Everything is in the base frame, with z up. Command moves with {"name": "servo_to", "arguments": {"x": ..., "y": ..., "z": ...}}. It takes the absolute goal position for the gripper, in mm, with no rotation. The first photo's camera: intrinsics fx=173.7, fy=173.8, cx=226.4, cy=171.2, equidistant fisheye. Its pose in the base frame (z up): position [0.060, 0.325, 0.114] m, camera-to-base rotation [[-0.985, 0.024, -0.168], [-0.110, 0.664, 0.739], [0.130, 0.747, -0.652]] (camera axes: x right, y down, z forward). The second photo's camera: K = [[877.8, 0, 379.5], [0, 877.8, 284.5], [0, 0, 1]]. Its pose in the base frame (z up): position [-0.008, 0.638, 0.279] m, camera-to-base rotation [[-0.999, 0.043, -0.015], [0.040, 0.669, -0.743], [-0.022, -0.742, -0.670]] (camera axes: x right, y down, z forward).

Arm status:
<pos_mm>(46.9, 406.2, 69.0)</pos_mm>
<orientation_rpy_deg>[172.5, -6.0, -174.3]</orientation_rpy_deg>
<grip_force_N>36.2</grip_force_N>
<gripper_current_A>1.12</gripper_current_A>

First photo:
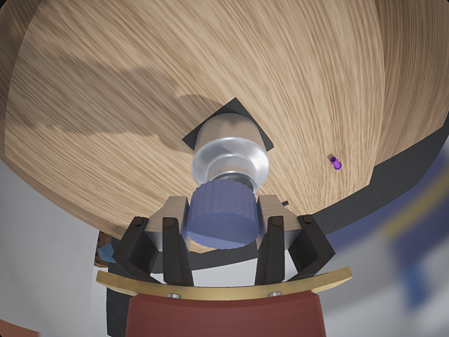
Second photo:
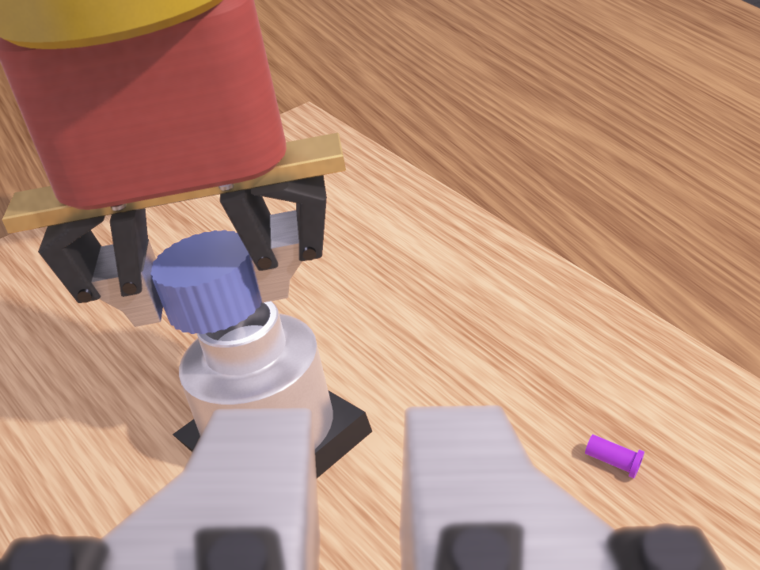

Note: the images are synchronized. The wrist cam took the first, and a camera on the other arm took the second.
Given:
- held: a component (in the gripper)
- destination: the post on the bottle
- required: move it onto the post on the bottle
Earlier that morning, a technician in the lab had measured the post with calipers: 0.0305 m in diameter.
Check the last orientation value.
[172.5, -6.0, -174.3]

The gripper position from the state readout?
(46.9, 406.2, 69.0)

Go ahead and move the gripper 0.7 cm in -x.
{"name": "servo_to", "arguments": {"x": 39.9, "y": 406.2, "z": 69.0}}
